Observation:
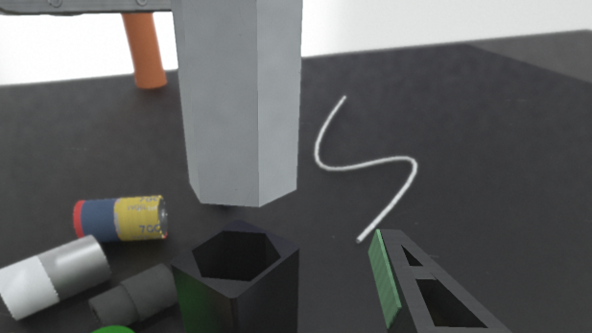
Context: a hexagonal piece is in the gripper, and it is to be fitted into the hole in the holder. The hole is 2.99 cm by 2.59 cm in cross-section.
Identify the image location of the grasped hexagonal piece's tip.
(241, 186)

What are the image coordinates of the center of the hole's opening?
(235, 253)

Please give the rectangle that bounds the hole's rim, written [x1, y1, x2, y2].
[192, 230, 279, 281]

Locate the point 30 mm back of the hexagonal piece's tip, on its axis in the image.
(237, 60)

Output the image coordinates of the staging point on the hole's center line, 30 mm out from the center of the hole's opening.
(226, 166)

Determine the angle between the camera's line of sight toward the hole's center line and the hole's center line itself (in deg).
53.8°

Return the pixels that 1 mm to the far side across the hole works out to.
1.8

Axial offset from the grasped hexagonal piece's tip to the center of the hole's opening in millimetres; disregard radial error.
27 mm

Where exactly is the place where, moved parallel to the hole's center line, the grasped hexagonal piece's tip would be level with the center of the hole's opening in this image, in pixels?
(247, 266)

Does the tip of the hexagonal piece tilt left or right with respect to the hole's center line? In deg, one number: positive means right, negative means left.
-2.3

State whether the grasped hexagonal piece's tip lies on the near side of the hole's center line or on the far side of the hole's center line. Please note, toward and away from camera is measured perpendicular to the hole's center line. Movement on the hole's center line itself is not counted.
near side

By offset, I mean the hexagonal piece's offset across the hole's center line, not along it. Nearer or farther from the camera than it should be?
nearer

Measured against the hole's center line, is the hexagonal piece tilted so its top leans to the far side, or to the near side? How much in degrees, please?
far side, 6.0°

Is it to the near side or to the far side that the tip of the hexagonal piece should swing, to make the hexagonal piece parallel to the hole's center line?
far side
